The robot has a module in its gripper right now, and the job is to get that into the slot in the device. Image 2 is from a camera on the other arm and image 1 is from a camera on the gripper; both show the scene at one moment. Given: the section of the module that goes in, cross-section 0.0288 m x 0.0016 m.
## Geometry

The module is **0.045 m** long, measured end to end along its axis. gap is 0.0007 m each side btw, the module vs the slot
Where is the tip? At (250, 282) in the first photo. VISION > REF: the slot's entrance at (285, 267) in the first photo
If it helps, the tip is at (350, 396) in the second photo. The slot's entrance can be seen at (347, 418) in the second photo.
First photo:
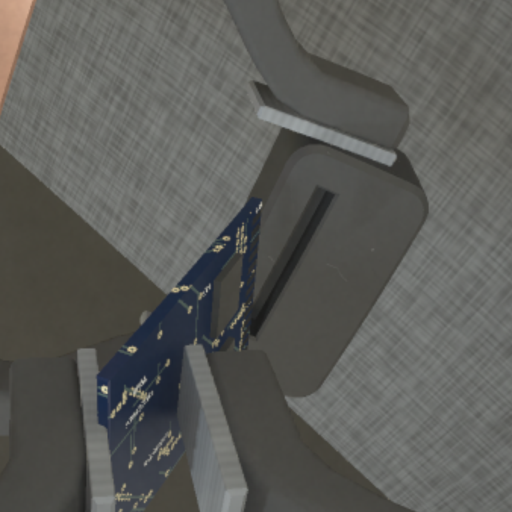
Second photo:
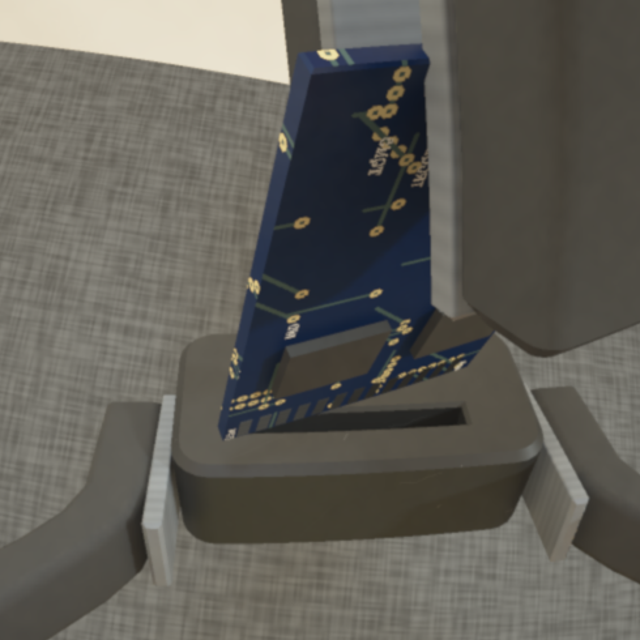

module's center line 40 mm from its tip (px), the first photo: (123, 451)
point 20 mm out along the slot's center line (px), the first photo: (291, 339)
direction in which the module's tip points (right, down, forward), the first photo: [0.54, -0.44, 0.72]
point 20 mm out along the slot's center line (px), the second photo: (361, 289)
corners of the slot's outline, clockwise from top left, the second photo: (225, 412), (462, 404), (467, 421), (224, 431)
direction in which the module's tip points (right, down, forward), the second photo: [-0.14, 0.57, 0.81]
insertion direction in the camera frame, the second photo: [0.01, 0.81, 0.58]
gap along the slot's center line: 11.5 mm
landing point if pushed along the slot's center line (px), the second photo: (342, 465)
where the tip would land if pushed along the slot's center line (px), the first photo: (249, 245)
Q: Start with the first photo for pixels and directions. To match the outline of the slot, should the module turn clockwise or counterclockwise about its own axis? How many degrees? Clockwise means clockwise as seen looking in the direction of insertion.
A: clockwise, 20.1°
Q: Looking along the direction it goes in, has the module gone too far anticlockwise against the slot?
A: Yes
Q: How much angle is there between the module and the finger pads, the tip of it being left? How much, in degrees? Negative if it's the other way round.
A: -34.7
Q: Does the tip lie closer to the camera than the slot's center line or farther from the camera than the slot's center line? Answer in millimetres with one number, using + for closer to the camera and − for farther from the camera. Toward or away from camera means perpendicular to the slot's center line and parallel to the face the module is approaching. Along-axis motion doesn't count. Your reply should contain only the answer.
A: 4.6
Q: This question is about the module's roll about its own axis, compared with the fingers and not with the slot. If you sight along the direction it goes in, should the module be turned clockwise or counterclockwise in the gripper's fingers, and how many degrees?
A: Clockwise, 3.1 degrees
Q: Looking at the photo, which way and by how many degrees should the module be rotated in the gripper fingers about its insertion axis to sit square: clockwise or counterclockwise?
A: clockwise, 3.1°
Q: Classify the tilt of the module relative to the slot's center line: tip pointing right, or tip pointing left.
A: right
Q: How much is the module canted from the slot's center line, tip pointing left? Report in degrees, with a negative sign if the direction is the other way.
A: -20.7
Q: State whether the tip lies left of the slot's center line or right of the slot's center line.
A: left
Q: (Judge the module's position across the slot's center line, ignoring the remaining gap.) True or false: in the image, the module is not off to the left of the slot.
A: False
